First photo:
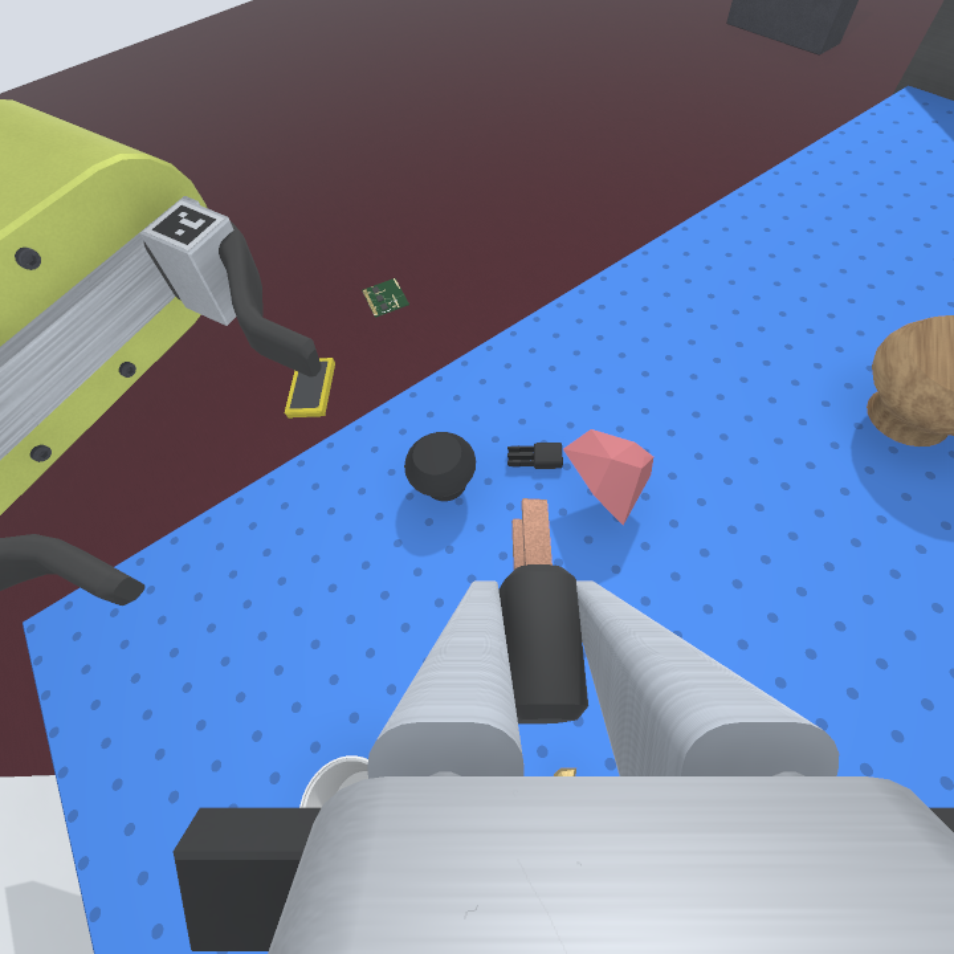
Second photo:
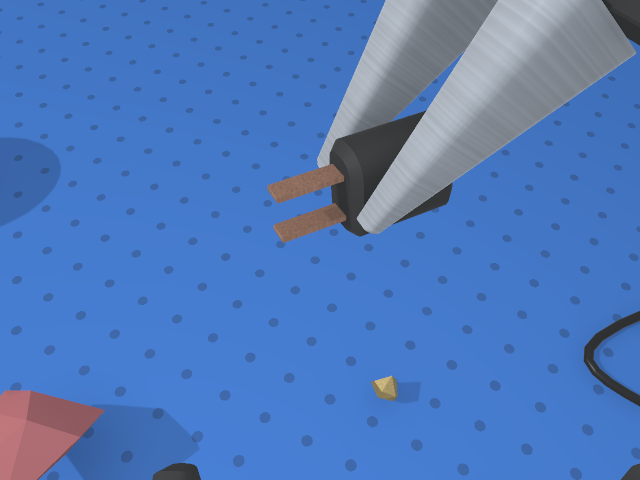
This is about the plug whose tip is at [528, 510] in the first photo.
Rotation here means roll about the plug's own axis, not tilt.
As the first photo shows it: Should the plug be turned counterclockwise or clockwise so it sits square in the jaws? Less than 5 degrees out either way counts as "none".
Counterclockwise
